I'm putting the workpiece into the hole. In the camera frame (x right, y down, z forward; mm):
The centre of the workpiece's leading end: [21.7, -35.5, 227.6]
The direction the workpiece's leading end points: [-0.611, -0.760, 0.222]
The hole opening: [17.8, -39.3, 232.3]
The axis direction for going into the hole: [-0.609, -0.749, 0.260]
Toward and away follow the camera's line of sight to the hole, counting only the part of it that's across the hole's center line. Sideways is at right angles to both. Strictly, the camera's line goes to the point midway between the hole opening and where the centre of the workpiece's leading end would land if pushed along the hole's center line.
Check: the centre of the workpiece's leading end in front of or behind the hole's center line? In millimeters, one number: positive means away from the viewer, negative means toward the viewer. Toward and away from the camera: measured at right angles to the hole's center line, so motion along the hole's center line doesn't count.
-3.0

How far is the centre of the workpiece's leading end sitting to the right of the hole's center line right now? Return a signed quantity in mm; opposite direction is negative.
1.2

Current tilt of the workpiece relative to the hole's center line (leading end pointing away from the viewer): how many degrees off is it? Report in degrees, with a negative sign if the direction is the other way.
-2.2

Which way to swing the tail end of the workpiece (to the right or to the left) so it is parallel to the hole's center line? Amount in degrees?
0.7 degrees right
